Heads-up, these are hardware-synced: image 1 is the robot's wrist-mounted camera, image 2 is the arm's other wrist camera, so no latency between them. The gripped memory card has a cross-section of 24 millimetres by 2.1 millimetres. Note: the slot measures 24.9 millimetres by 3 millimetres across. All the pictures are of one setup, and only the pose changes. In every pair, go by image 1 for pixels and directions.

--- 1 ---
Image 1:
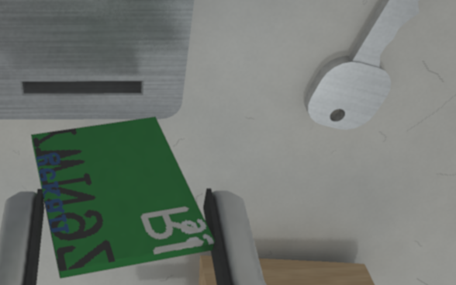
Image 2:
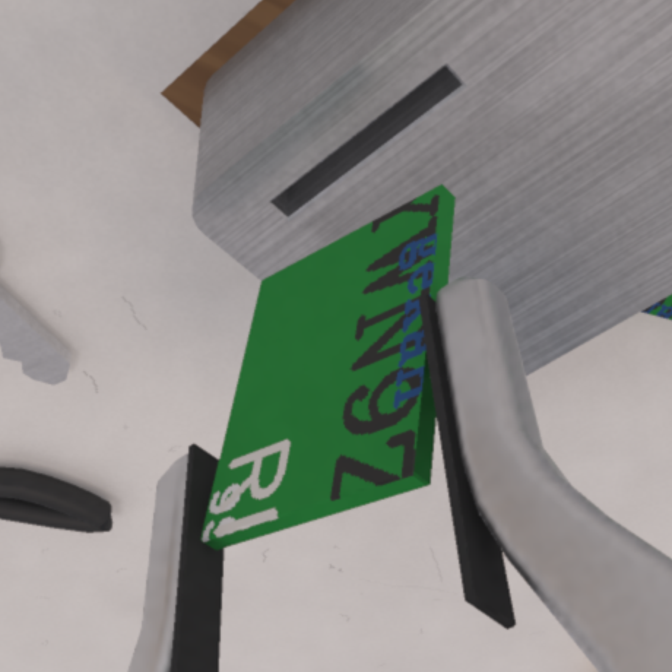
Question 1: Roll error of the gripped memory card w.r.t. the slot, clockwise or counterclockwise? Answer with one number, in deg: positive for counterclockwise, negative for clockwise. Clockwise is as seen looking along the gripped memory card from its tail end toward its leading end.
0.0
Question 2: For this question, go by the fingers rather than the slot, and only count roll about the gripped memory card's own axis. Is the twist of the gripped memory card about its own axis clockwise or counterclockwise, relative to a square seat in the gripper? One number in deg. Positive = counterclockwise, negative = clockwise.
0.0
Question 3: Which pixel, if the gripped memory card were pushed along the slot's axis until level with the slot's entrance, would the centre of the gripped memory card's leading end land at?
[94, 87]
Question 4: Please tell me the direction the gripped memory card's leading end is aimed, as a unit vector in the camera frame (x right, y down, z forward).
[-0.22, -0.69, 0.69]

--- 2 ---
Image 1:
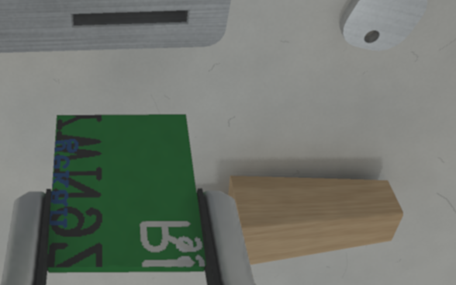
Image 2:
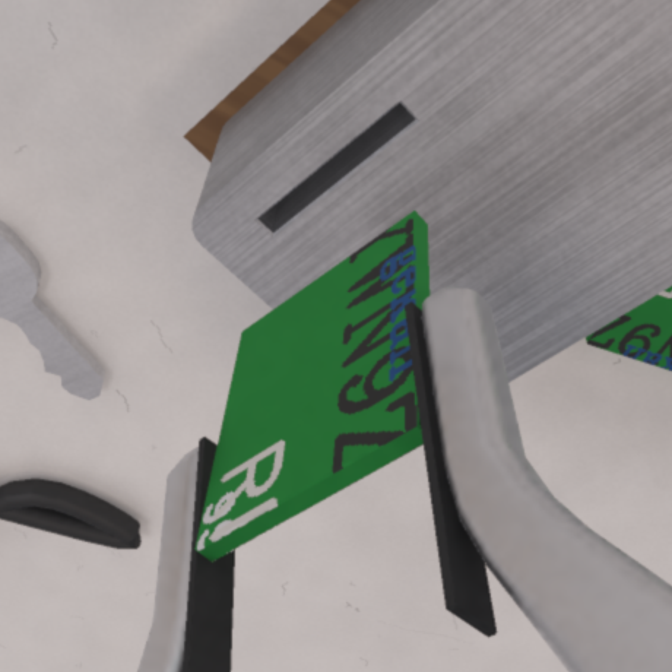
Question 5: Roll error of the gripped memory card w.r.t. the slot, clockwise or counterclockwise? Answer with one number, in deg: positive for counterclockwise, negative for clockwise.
-1.6
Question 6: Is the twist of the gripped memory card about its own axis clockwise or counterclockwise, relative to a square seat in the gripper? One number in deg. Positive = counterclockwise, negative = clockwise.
0.0
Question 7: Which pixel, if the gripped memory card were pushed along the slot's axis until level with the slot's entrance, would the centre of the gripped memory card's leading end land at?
[117, 23]
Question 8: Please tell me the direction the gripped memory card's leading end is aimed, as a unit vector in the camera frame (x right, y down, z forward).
[0.00, -0.80, 0.60]
